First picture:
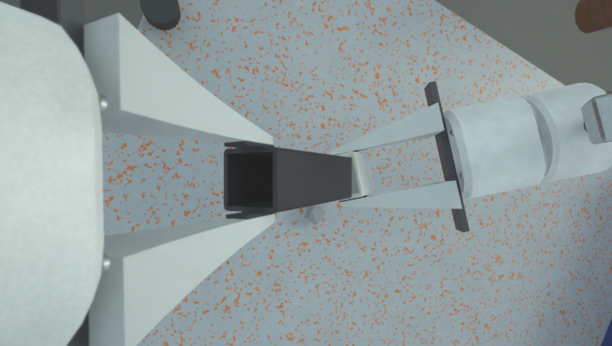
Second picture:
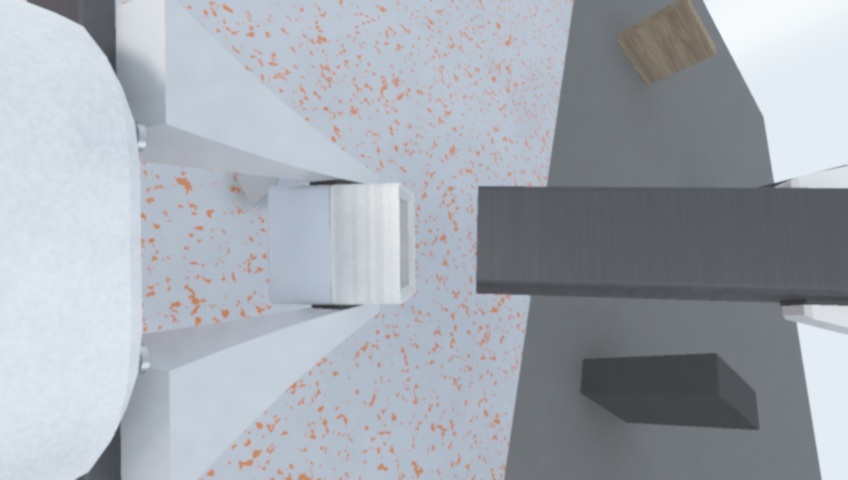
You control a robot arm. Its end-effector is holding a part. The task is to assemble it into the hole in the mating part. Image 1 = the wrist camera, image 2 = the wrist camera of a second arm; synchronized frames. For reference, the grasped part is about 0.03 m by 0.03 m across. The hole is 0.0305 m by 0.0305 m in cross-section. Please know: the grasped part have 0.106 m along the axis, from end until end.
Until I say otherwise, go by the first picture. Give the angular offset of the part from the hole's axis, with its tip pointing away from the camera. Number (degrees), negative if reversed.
0.0
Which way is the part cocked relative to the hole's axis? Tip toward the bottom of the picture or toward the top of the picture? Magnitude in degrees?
2.0° down
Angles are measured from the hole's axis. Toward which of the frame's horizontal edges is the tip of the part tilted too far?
Toward the bottom edge
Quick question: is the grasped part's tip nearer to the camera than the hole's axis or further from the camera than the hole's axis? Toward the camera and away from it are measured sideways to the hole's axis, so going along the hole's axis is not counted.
nearer
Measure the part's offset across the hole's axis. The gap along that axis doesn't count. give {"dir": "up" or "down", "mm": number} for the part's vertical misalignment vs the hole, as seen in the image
{"dir": "up", "mm": 0.8}
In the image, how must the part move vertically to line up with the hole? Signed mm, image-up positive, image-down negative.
-0.8 mm
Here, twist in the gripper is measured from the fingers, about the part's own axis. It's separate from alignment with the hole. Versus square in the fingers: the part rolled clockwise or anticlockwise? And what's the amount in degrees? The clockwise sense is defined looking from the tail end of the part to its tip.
1.6° clockwise
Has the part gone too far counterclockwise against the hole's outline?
No
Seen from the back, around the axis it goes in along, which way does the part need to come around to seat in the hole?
Counterclockwise
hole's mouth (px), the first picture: [336, 178]
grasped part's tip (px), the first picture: [332, 177]
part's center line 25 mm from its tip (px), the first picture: [319, 178]
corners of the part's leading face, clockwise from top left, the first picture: [314, 158], [351, 157], [351, 198], [314, 197]
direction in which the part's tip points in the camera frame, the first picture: [0.44, 0.00, 0.90]
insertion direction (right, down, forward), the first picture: [0.43, -0.03, 0.90]
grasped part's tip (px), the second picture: [476, 243]
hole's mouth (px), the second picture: [408, 243]
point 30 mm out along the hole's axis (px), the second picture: [497, 241]
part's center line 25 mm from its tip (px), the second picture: [556, 244]
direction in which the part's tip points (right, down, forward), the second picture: [-0.99, -0.02, 0.11]
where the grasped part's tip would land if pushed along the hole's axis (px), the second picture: [405, 244]
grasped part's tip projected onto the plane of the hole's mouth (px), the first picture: [342, 176]
